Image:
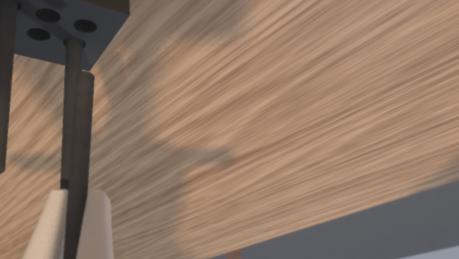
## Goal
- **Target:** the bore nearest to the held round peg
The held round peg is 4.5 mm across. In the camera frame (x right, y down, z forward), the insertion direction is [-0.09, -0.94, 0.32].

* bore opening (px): (85, 26)
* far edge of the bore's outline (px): (85, 32)
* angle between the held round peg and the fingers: 9°
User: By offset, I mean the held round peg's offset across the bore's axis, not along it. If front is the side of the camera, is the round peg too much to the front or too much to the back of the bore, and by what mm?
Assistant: Too much to the back, 0.9 mm.
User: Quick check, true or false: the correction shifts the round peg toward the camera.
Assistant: True
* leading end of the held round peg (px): (85, 74)
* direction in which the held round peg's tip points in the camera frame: [-0.05, -0.95, 0.32]
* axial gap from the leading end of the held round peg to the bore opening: 13.8 mm
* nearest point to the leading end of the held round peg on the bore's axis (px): (84, 72)
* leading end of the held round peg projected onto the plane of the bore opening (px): (86, 28)
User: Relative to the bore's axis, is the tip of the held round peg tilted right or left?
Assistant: right
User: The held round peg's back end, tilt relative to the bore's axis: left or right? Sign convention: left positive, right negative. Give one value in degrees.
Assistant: +2
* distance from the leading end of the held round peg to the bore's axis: 1.0 mm
